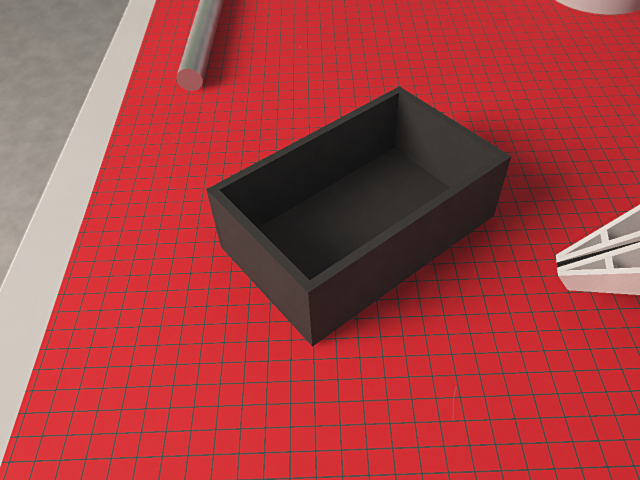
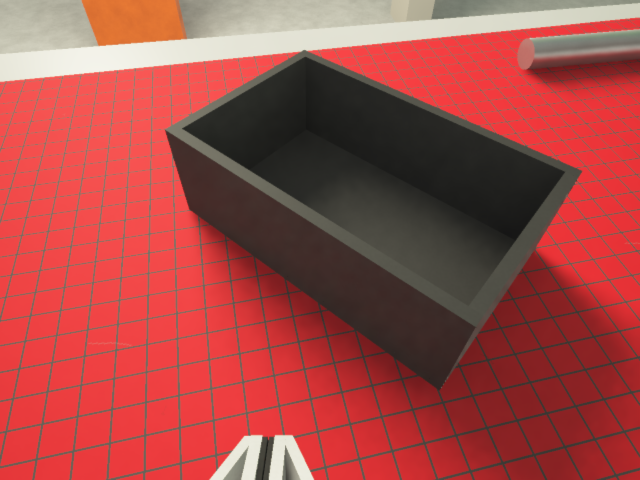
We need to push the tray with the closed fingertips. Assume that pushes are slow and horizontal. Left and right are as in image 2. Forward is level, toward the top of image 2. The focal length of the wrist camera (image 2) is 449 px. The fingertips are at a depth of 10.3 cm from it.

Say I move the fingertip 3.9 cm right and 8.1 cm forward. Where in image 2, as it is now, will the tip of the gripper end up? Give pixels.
(397, 203)

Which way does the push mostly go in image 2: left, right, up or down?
up

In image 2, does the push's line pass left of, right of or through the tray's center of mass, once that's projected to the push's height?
Right of it

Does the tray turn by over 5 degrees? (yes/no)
yes
